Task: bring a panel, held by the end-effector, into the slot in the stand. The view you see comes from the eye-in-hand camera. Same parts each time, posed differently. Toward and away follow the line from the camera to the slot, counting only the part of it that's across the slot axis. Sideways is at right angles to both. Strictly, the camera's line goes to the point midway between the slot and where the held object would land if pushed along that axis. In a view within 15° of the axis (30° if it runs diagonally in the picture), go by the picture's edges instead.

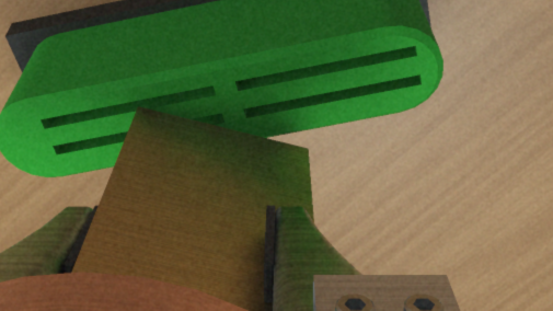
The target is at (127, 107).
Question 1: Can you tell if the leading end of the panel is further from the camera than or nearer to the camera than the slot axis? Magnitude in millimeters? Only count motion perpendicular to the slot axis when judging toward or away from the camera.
further, 1 mm

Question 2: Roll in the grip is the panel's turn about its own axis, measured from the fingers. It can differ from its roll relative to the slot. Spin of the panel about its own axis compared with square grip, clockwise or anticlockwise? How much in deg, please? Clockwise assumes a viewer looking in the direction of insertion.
clockwise, 16°

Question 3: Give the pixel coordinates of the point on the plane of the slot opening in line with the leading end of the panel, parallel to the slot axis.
(223, 127)

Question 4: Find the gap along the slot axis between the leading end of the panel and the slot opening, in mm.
1 mm

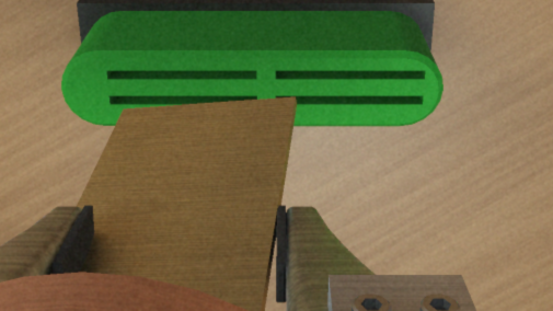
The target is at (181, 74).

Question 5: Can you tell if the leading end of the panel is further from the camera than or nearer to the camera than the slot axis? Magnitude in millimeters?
nearer, 10 mm

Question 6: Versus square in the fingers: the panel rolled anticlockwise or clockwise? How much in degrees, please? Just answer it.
anticlockwise, 10°

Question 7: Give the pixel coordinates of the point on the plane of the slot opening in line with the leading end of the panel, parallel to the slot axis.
(220, 47)

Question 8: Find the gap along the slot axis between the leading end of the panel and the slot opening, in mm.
32 mm

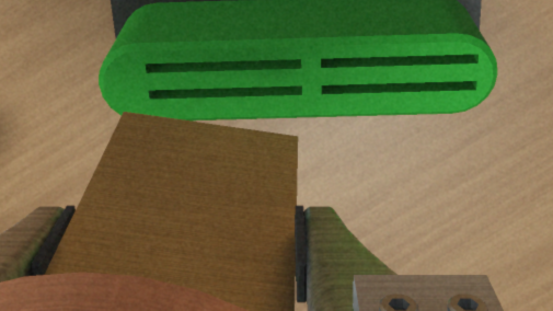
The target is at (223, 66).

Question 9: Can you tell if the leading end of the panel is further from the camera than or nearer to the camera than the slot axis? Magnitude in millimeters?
further, 3 mm

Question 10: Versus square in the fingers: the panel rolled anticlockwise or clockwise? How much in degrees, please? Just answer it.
clockwise, 8°

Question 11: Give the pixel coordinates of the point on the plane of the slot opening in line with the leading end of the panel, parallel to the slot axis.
(221, 77)

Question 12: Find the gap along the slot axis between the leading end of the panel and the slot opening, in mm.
25 mm

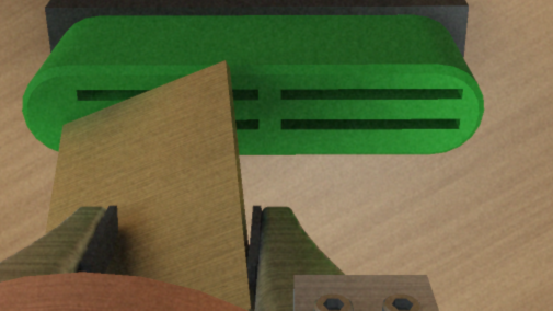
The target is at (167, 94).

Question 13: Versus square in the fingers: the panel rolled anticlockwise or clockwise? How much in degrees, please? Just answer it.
anticlockwise, 22°

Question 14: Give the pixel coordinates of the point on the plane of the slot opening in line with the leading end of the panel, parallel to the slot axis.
(146, 94)

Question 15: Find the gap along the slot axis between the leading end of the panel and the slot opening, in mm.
1 mm

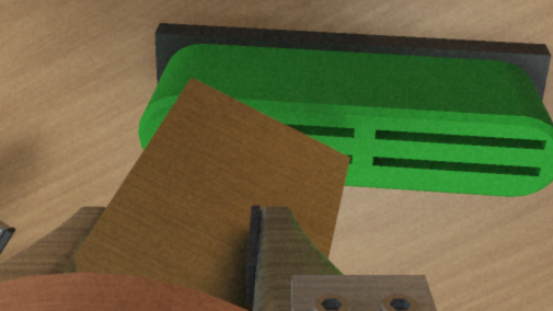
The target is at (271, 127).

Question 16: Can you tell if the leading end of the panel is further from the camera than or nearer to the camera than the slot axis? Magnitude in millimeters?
nearer, 8 mm

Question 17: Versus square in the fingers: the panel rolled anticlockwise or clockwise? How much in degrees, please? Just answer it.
clockwise, 24°

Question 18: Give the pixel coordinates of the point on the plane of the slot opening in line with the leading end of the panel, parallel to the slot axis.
(273, 97)

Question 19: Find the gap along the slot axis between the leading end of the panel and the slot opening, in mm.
10 mm

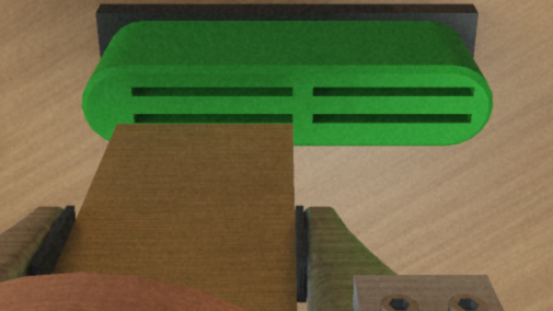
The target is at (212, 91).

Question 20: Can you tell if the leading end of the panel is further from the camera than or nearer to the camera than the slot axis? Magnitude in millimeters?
0 mm

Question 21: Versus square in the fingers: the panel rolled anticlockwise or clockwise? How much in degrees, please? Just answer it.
0°

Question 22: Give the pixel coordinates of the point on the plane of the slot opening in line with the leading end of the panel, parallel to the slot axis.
(212, 91)

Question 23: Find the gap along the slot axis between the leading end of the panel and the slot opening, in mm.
17 mm

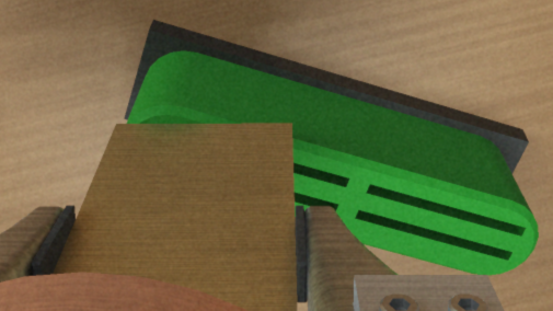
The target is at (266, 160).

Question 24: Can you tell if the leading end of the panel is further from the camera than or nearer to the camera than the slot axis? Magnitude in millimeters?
nearer, 7 mm

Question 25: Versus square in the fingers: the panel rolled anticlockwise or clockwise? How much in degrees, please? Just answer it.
0°

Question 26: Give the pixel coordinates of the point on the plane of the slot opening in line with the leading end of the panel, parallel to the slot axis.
(204, 126)

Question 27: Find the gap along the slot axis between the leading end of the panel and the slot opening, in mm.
0 mm

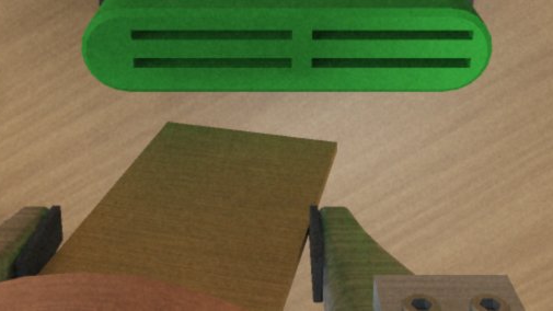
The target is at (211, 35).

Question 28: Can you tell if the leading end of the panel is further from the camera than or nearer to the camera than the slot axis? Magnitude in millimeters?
further, 13 mm

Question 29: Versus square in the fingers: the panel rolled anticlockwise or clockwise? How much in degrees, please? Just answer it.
0°

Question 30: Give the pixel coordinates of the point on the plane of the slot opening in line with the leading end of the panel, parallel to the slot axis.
(254, 87)

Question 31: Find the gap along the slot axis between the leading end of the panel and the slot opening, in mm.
24 mm
